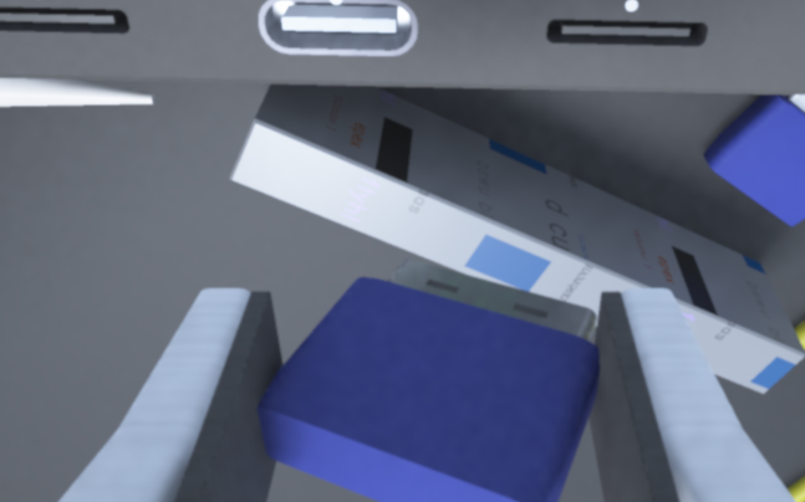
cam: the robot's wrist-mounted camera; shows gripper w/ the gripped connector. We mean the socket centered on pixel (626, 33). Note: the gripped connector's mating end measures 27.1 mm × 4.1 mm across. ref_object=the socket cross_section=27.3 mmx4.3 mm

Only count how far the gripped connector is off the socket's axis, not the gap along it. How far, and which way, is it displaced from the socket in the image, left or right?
27.3 mm left
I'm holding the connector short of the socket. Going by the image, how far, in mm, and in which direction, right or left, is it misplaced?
27.3 mm, left
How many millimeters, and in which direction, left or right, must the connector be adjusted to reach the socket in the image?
27.3 mm, right
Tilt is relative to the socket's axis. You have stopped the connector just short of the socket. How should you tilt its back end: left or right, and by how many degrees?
Right, 22°
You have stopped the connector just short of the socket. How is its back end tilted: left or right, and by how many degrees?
Left, 22°
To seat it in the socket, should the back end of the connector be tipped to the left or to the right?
right
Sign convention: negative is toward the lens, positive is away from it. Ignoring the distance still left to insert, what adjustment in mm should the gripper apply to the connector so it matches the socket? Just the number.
-9.8
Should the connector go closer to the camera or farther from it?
Closer
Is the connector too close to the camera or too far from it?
Too far
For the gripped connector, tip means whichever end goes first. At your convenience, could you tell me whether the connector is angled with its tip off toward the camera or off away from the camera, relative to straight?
Away
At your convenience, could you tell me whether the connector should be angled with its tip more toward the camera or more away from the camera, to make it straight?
Toward
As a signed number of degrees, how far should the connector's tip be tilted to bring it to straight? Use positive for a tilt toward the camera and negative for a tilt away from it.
+8°
